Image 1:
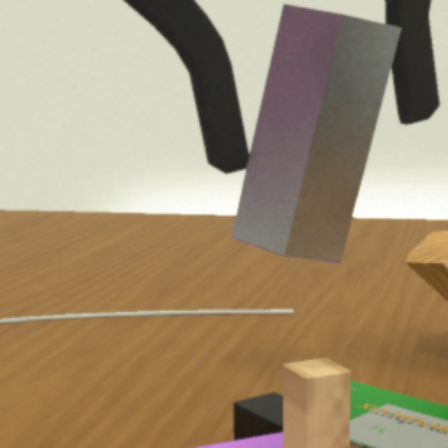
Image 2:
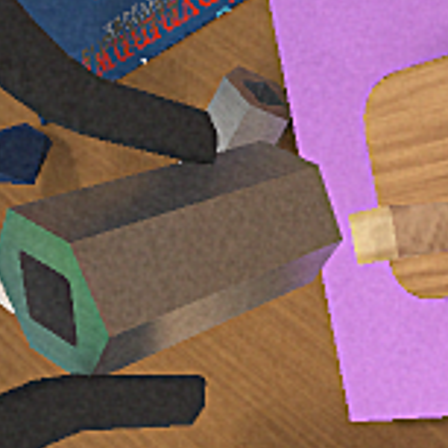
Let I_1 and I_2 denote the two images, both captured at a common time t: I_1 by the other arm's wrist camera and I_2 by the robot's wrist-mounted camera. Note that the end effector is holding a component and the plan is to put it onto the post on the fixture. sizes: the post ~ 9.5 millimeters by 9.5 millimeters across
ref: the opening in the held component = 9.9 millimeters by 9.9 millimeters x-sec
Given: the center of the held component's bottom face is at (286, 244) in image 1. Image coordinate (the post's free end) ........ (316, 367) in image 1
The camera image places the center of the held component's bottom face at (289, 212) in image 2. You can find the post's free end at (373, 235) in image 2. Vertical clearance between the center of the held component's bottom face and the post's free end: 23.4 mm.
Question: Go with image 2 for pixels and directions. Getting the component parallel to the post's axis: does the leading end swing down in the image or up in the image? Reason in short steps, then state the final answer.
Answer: Leading end at (289, 212)
30 mm back along its center line: (124, 271)
If it were straight, that would be at (127, 222)
The difference has a component of 49.0 px down in the image
At about 7.92 px/mm, that's 49.0 / 7.92 = 6.2 mm
Its tail end leans asin(6.2 / 30) = 12° that way, so its leading end points up in the image
So: down
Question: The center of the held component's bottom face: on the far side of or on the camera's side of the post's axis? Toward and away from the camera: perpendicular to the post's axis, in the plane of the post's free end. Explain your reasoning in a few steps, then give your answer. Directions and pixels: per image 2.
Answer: Image 2: leading end at (289, 212), post at (373, 235)
Image 1: leading end at (286, 244), post at (316, 367)
Let g be the gap along the axis, d the offset away from image 2's camera, and s the offset downward in image 2
s ≈ -5.1 mm
In image 2 it looks 12.4 mm out along the axis: 0.6 g + 0.8 d + 0.02 s = 12.4
In image 1 it looks 22.2 mm out along the axis: 0.95 g - 0.28 d + 0.13 s = 22.2
Solving: g = 23.5 mm, d = -2.0 mm
So: camera's side
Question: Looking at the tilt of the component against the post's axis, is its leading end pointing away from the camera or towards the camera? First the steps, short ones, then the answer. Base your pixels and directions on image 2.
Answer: If it were straight, the component would be seen about 42° from end-on
It's seen about 49° from end-on
Its tail end leans 49 - 42 = 7° away from the camera, so its leading end points towards the camera
So: towards
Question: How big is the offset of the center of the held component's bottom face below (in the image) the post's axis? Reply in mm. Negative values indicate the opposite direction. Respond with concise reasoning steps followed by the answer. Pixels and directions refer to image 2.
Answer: Leading end at (289, 212), post at (373, 235)
Gap along the axis ≈ 23.4 mm
Pushed straight on, it lands at (378, 206)
Its miss has a component of 28.6 px up in the image
Scale that way ≈ 5.64 px/mm
Offset = 28.6 / 5.64 = 5.1 mm
So: -5.1
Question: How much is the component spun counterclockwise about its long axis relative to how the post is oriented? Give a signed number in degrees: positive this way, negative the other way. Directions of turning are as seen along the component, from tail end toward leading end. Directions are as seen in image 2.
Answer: -30
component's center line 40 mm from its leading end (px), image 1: (340, 21)
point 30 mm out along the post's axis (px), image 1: (316, 208)
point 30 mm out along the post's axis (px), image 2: (254, 248)
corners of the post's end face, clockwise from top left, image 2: (347, 213), (389, 204), (398, 258), (357, 265)
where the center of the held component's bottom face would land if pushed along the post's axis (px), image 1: (286, 367)
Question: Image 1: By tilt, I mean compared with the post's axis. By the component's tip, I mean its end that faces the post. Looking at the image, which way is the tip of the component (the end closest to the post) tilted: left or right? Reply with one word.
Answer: left
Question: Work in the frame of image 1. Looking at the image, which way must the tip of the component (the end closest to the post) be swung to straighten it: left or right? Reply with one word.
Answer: right
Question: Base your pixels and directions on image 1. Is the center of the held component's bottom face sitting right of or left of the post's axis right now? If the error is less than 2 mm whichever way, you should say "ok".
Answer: left
